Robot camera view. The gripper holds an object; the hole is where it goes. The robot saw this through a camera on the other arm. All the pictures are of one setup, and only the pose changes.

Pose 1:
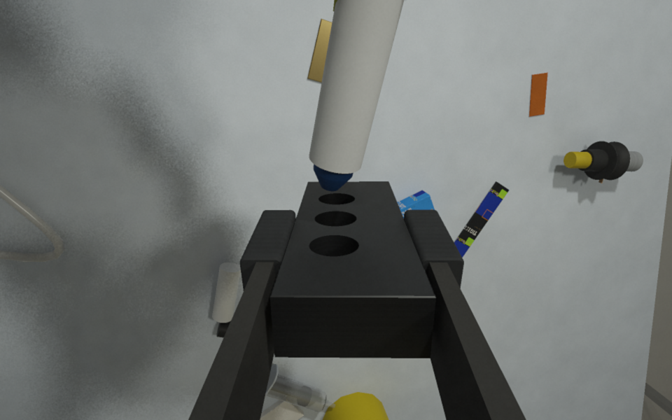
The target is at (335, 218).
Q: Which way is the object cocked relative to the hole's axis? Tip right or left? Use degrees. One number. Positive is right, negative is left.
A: -11.5
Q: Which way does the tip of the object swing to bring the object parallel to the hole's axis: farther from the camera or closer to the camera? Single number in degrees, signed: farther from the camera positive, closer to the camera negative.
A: -12.7
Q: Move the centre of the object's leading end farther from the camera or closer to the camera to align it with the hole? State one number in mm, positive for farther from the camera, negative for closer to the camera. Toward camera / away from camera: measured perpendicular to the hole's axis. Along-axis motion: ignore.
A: 4
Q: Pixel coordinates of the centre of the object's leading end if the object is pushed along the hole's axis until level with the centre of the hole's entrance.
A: (330, 222)
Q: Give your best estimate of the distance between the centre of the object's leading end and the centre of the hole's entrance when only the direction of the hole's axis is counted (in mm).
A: 12

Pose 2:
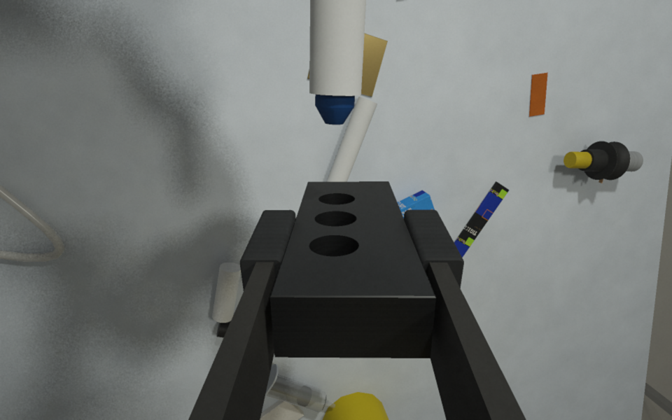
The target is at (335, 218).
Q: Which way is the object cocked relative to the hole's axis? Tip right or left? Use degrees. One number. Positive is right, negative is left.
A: -2.5
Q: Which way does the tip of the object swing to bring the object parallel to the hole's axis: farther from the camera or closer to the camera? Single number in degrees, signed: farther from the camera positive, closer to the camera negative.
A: -0.1
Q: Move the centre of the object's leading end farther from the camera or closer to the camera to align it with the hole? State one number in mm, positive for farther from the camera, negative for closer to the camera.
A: -5
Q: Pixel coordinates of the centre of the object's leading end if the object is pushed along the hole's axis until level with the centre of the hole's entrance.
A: (335, 213)
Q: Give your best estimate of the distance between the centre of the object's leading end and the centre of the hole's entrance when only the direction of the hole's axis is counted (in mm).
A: 29

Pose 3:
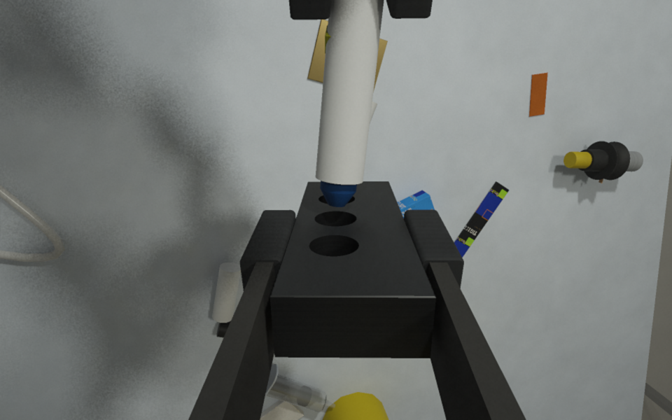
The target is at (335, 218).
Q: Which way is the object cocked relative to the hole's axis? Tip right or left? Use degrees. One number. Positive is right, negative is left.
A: -6.0
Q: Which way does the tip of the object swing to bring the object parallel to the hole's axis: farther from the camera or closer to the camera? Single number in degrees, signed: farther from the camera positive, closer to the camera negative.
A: 3.5
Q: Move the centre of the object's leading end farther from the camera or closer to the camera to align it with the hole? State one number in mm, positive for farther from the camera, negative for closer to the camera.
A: -5
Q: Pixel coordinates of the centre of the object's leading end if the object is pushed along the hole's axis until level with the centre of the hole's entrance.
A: (336, 212)
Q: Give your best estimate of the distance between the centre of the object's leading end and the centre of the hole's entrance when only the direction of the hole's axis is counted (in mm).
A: 3

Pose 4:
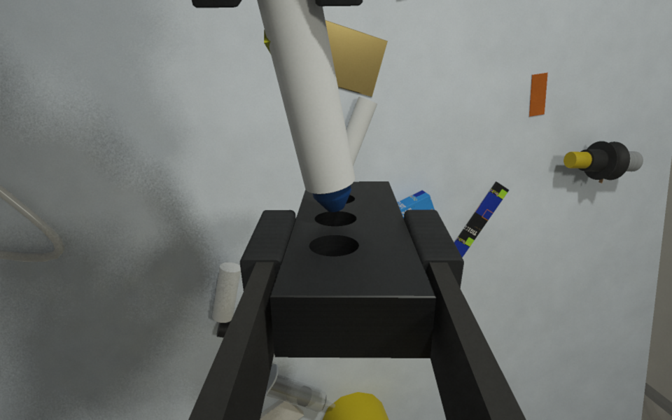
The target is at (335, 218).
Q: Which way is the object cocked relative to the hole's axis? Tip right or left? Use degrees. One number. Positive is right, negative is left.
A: 10.8
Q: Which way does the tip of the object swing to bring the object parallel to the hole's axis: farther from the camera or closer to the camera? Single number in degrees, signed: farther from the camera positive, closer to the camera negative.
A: -6.6
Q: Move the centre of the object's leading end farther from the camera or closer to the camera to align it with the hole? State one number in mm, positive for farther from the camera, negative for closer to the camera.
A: 2
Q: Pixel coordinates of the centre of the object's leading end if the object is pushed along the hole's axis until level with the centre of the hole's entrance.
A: (335, 220)
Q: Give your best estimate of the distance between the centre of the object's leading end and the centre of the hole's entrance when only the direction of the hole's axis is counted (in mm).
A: 4

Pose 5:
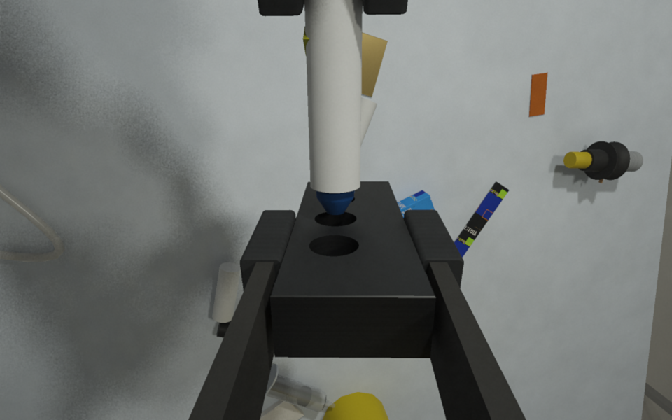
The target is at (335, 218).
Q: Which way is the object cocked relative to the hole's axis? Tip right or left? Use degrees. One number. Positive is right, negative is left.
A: 0.0
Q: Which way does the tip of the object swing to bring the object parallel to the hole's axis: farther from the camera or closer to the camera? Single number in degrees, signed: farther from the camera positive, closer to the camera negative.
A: 0.0
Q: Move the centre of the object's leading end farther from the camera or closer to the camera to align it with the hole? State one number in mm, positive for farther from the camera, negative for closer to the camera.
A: 0
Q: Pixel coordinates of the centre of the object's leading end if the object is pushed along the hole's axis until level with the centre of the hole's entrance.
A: (335, 218)
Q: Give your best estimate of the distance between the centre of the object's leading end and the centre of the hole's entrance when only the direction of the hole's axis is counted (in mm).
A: 2

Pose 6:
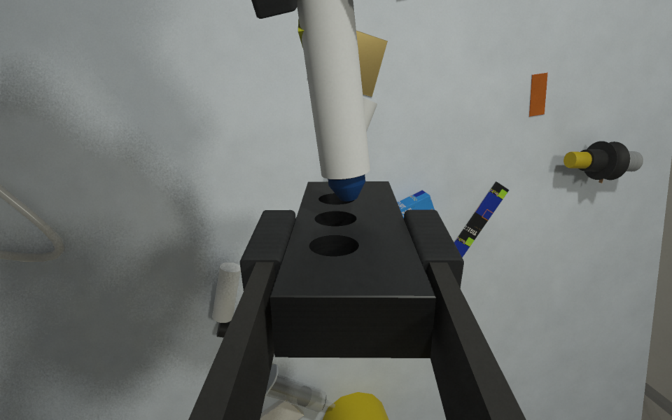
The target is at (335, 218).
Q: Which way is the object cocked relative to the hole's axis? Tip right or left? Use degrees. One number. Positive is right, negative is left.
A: 6.8
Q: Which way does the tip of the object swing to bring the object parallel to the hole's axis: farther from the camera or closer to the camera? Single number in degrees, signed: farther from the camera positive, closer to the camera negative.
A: 0.1
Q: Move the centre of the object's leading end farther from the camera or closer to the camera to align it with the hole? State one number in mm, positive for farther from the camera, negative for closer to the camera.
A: -3
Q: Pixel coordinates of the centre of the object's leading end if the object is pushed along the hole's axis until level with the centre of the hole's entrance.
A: (348, 214)
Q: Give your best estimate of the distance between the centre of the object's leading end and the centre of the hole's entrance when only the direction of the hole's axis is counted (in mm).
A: 6

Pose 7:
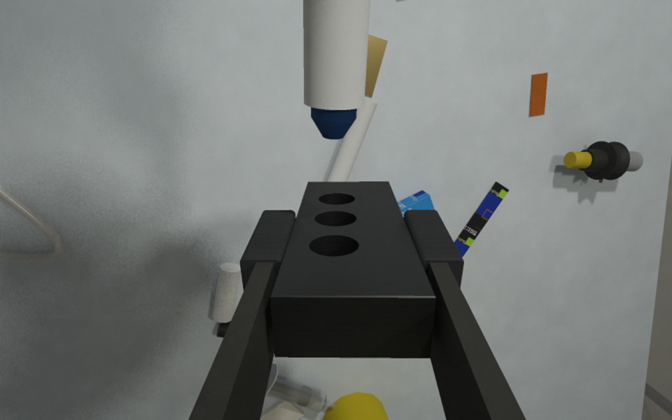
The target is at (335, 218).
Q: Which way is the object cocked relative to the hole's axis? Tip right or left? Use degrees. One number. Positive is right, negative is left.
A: -2.1
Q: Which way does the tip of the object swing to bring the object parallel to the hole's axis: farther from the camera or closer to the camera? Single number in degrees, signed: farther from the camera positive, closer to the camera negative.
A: -6.9
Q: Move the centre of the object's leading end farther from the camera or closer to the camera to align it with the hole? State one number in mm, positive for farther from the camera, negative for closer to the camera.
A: 12
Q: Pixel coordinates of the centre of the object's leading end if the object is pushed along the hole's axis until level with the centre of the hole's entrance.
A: (334, 232)
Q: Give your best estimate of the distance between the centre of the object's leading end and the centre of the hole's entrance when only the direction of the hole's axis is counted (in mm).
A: 28

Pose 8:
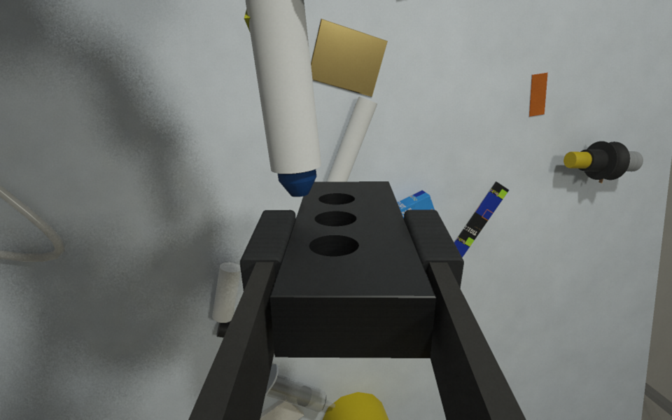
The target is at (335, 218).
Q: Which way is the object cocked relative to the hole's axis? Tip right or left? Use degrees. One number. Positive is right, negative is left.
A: 4.7
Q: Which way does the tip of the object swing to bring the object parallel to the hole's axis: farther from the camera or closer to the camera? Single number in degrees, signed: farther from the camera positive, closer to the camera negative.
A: 0.6
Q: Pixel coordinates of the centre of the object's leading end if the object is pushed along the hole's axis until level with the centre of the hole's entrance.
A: (300, 218)
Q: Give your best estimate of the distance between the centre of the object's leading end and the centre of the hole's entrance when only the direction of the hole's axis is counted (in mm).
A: 8
